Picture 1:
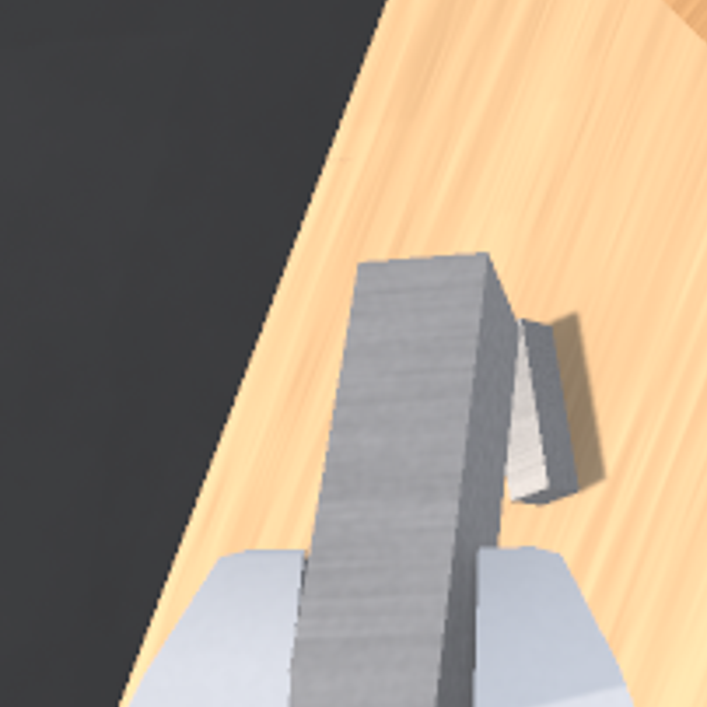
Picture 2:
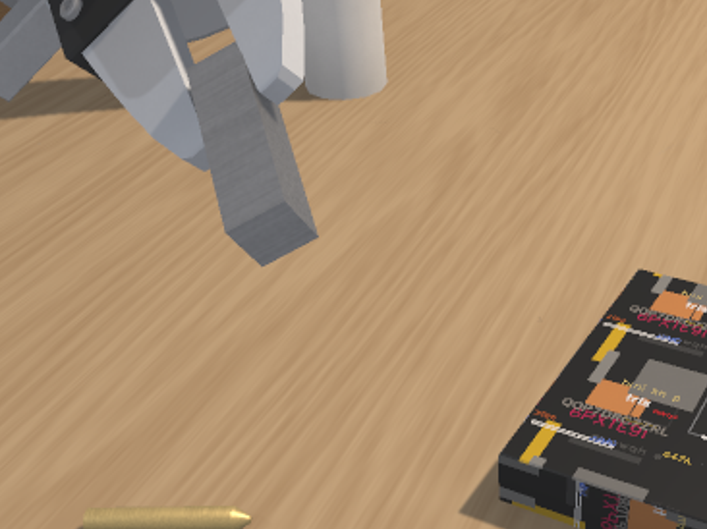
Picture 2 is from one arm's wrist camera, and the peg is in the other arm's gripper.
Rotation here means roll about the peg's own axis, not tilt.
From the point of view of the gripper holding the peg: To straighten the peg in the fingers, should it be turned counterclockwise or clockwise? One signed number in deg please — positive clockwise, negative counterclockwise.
+13
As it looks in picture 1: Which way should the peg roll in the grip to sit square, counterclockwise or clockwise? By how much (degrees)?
clockwise, 13°
